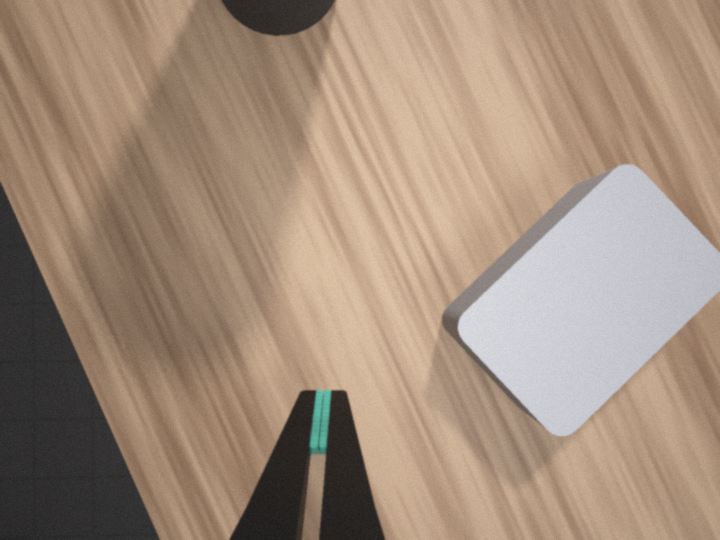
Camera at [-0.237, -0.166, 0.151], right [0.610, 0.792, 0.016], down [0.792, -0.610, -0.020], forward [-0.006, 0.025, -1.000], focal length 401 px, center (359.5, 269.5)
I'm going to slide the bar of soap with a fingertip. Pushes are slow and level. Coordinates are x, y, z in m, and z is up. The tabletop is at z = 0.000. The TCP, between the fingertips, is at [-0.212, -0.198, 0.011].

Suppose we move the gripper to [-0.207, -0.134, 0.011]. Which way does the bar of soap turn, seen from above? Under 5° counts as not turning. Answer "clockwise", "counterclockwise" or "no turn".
clockwise
